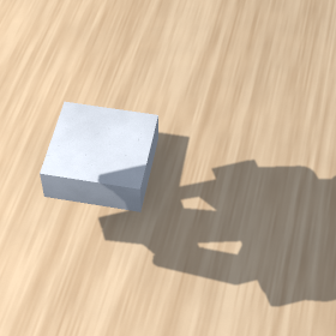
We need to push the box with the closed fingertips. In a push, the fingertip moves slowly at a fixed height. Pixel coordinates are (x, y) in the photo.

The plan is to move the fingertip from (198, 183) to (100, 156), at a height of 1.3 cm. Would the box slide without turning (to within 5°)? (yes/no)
yes
